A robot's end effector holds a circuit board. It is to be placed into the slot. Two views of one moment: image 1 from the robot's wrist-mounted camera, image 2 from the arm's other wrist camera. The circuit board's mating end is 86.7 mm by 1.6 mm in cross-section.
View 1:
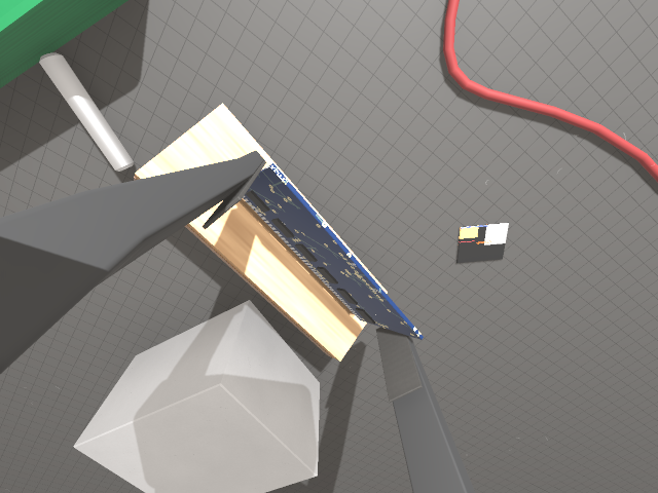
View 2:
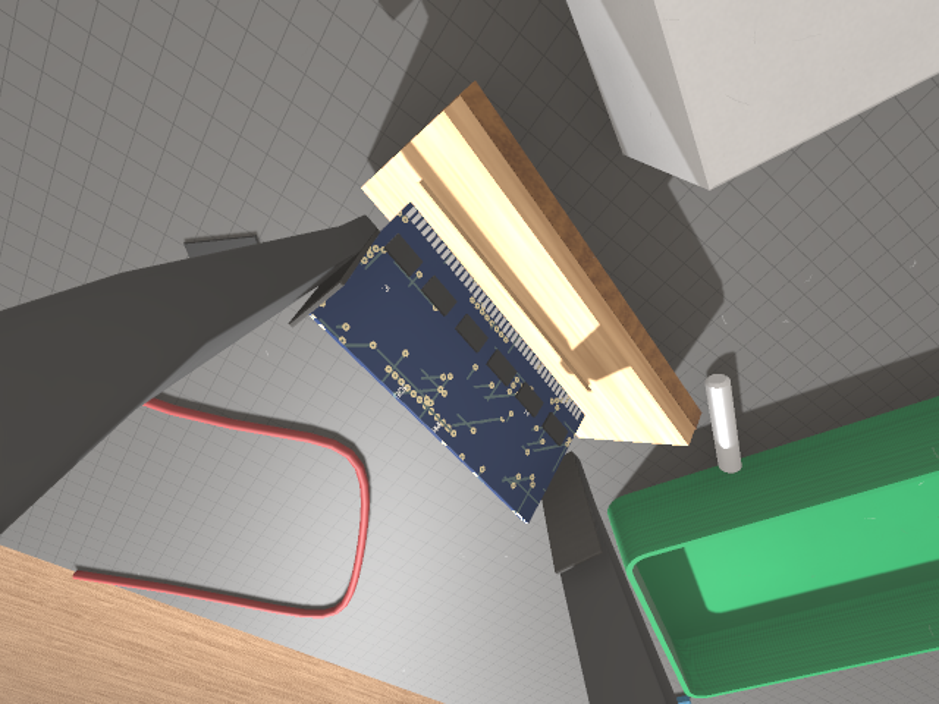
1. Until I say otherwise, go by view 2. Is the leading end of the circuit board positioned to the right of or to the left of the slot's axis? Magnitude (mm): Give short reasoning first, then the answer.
Leading end at (507, 321), slot at (514, 298)
Gap along the axis ≈ 8.4 mm
Pushed straight in, it lands at (520, 302)
Its miss has a component of 6.3 px to the right
Scale that way ≈ 3.28 px/mm
Offset = 6.3 / 3.28 = 1.9 mm
So: Right, 1.9 mm
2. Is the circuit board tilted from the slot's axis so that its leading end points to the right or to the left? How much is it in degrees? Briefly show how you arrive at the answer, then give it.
Leading end at (507, 321)
30 mm back along its center line: (452, 398)
If it were straight, that would be at (453, 399)
The difference has a component of 1.6 px to the left
At about 3.75 px/mm, that's 1.6 / 3.75 = 0.4 mm
Its tail end leans asin(0.4 / 30) = 1° that way, so its leading end points to the right
So: Right, 1 degree
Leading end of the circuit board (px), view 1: (304, 260)
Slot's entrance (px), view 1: (299, 260)
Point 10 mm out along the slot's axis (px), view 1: (309, 261)
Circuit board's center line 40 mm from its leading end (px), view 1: (357, 264)
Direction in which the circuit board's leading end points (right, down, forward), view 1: [-0.52, 0.00, 0.85]
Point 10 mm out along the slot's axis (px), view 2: (498, 321)
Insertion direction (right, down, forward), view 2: [0.51, -0.73, 0.46]
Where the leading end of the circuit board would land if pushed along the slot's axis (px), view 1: (296, 259)
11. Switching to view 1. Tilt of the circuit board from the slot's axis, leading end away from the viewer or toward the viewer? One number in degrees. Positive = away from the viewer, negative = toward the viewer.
-1
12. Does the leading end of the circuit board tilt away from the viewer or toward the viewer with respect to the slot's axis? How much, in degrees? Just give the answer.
Toward, 1 degree
